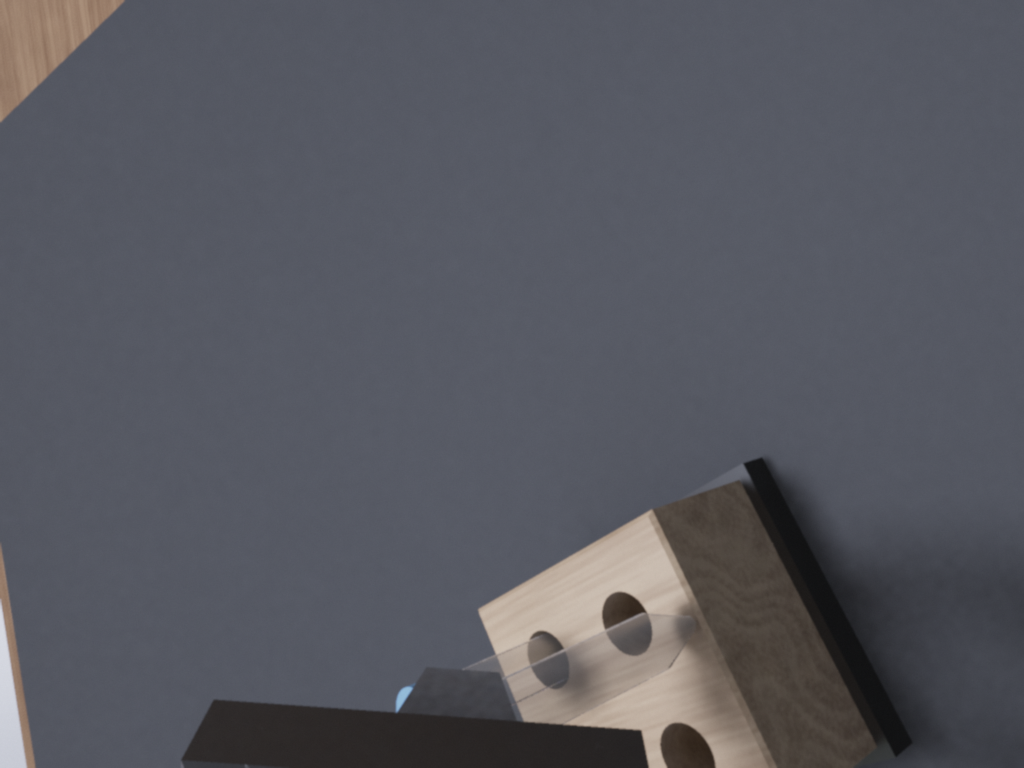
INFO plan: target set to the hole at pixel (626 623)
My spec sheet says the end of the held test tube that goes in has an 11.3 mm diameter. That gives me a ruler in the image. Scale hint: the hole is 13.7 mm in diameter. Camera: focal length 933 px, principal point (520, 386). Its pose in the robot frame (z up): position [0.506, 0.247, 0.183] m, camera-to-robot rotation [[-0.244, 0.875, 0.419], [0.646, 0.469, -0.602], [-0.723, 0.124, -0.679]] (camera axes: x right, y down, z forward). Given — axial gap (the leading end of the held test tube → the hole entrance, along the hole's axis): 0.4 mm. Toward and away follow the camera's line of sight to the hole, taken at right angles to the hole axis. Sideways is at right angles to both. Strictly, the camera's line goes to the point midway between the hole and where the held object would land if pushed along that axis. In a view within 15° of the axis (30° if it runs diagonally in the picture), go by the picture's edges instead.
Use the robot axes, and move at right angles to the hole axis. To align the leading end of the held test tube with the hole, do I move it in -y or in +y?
-y
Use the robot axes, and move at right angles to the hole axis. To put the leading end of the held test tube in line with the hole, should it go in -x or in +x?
+x
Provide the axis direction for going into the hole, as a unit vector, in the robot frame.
[0.00, 0.00, -1.00]
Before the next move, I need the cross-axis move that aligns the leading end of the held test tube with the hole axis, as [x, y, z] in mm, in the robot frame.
[11.2, -13.5, 0.0]
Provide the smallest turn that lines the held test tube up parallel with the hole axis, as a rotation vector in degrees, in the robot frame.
[-6, -9, 0]
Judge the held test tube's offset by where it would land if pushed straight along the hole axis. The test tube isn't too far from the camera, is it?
No, it isn't.
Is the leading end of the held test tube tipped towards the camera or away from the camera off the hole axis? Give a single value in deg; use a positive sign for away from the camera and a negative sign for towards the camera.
-10
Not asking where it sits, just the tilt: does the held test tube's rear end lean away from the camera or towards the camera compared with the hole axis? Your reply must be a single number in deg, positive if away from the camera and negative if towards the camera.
10
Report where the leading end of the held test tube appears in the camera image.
(691, 623)
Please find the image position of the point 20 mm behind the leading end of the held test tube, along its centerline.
(613, 661)
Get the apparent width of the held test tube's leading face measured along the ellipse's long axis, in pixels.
15
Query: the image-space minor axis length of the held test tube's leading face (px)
9
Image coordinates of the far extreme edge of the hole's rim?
(606, 633)
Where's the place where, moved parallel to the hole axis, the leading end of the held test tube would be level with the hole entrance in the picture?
(692, 622)
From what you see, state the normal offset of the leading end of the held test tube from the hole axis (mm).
18
